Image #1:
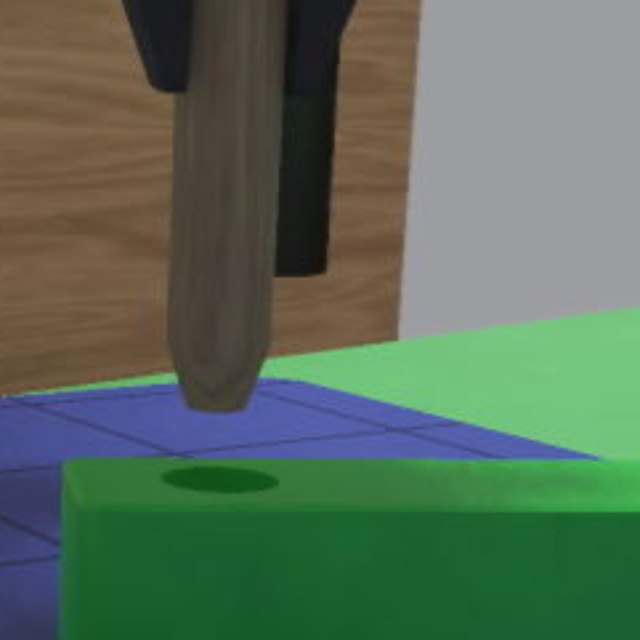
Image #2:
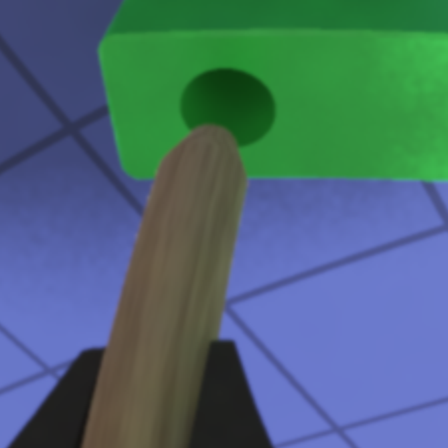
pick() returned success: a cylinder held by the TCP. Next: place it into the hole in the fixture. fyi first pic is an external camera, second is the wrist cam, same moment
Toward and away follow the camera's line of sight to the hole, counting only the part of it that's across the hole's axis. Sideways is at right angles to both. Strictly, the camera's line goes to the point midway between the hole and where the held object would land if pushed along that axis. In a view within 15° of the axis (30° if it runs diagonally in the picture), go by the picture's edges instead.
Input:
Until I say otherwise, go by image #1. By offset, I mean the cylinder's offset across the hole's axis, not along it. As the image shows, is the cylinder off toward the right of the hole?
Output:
No
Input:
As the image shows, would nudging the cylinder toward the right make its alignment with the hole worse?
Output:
No
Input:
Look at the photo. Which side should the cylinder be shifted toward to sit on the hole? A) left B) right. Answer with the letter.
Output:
B
